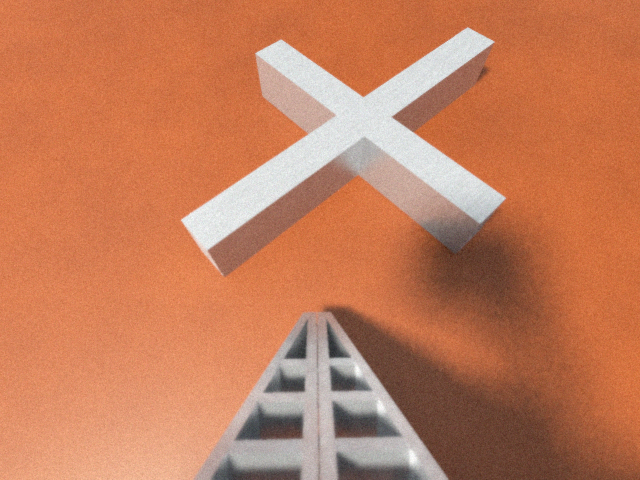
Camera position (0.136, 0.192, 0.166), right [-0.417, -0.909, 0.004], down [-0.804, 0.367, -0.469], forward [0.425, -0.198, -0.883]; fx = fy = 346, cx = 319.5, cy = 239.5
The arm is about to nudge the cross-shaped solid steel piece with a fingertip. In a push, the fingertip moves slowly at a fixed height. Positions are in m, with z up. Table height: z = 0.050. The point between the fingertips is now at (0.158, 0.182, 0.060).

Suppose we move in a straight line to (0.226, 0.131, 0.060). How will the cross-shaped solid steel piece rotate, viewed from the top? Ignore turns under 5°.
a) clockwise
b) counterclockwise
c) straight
c
